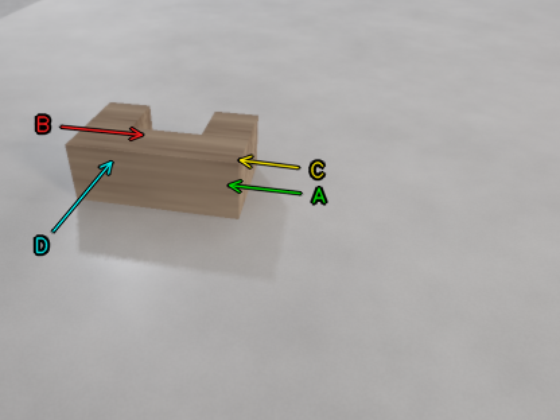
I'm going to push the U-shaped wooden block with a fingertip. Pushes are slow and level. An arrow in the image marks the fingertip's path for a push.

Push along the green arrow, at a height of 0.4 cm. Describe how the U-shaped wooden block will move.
It slides along with almost no turn.
